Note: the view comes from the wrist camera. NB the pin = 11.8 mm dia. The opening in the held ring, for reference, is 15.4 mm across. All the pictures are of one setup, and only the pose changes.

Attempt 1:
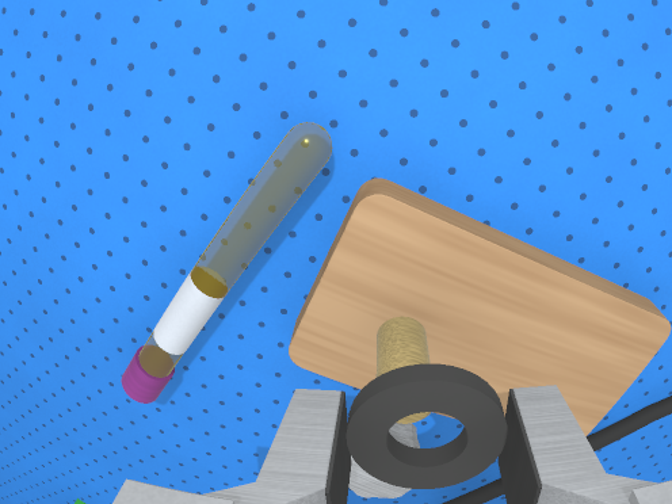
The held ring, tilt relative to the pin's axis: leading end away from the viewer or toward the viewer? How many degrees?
away, 3°

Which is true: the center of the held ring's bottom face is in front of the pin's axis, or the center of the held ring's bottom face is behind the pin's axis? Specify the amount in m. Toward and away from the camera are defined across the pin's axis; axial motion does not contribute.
behind, 0.0026 m
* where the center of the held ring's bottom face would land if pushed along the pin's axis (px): (425, 415)
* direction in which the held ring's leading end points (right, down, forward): [0.00, -0.26, 0.96]
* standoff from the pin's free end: 0.0019 m

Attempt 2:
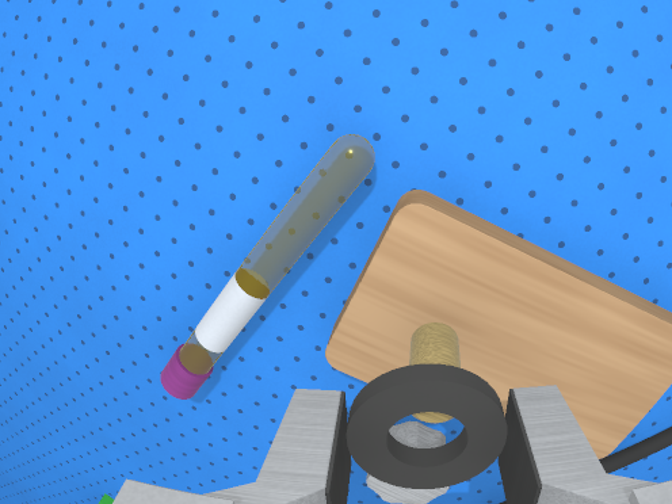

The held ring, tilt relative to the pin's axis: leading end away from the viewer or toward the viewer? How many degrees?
0°

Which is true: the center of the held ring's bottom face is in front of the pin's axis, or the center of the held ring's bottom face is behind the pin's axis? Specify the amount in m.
behind, 0.0001 m
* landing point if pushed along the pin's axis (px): (426, 407)
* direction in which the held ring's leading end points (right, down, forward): [0.00, -0.26, 0.96]
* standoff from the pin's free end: 0.0045 m

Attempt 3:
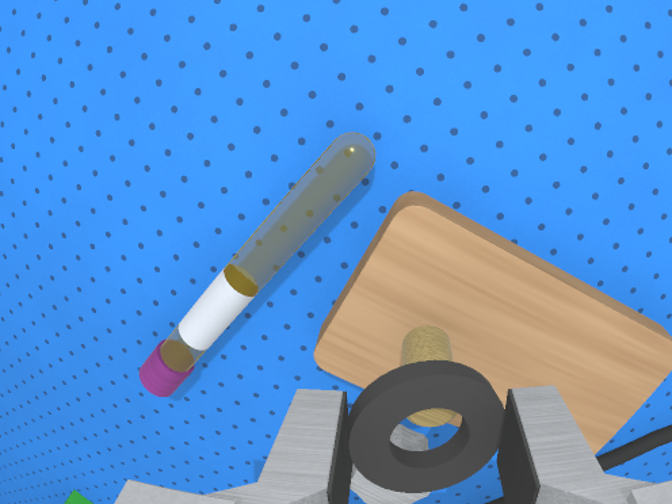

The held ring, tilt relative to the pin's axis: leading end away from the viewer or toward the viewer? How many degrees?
away, 3°

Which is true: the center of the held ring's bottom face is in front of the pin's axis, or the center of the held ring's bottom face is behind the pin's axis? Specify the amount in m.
in front, 0.0002 m
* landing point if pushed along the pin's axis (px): (423, 411)
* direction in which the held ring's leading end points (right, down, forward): [-0.17, -0.19, 0.97]
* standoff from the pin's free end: 0.0036 m

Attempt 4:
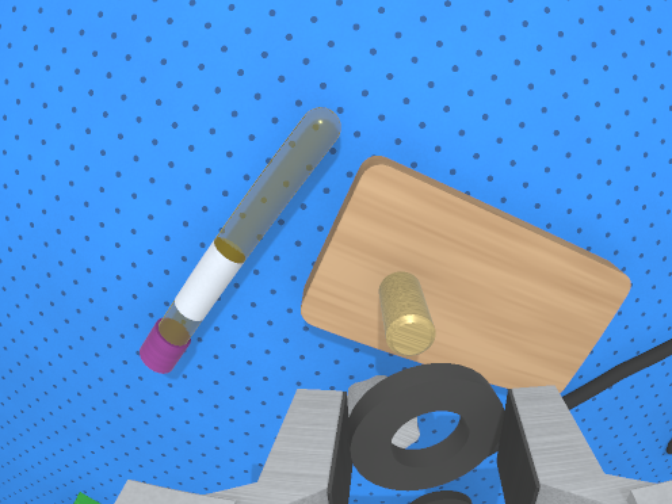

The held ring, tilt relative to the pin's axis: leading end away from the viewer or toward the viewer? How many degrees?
toward, 2°

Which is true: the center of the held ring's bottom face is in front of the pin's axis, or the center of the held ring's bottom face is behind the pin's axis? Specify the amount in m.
behind, 0.0045 m
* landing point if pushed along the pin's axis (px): (408, 355)
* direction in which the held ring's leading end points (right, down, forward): [-0.23, -0.26, 0.94]
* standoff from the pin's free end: 0.0235 m

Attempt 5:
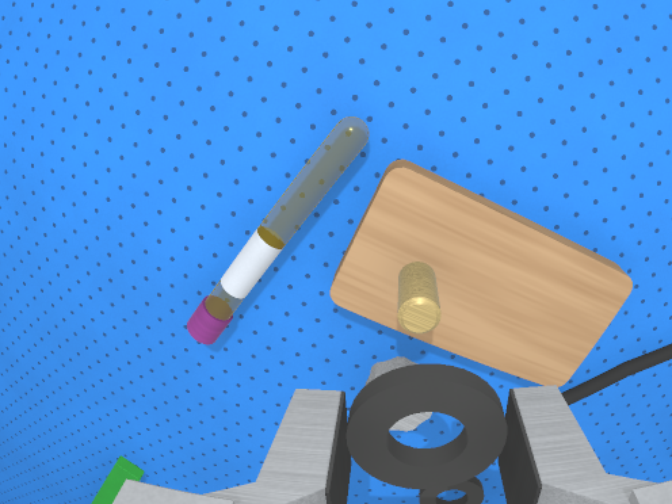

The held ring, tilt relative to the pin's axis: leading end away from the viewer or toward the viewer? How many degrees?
0°

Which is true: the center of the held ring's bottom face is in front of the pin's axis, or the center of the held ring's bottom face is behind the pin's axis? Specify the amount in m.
0.0000 m
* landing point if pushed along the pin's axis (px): (419, 318)
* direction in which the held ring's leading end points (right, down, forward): [0.00, -0.26, 0.96]
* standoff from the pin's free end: 0.0407 m

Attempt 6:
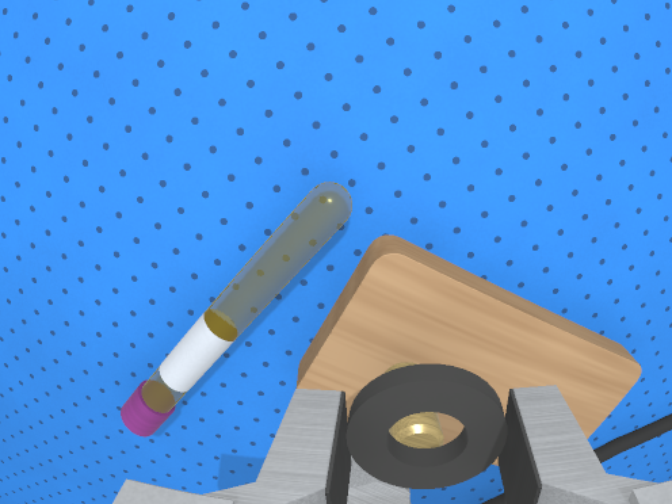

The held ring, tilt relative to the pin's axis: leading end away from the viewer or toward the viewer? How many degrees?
away, 2°

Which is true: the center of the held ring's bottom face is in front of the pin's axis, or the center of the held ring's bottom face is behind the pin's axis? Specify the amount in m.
in front, 0.0117 m
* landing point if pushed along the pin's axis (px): (422, 408)
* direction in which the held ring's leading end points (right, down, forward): [0.00, -0.26, 0.96]
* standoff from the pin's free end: 0.0044 m

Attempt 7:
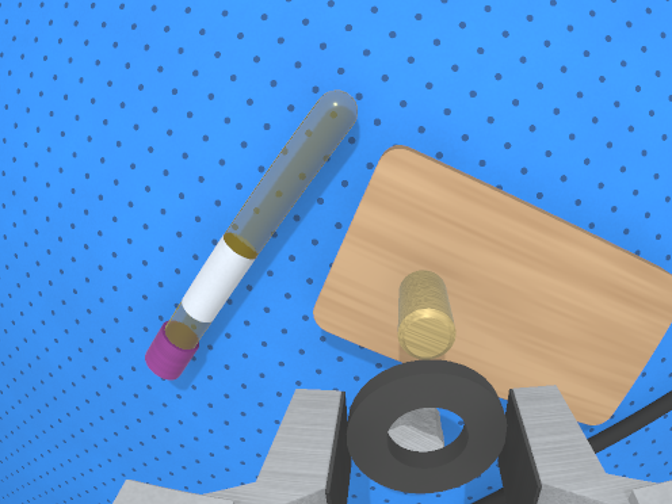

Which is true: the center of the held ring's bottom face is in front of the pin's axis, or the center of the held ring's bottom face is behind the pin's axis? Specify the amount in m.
behind, 0.0149 m
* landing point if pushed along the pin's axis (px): (423, 398)
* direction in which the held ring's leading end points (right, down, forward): [-0.04, -0.16, 0.99]
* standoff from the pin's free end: 0.0087 m
